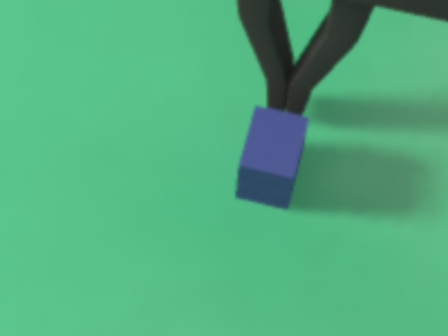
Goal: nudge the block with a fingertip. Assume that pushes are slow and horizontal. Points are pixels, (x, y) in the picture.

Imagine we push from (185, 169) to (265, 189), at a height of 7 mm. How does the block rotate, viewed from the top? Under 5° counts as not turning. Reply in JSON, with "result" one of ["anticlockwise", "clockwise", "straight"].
{"result": "anticlockwise"}
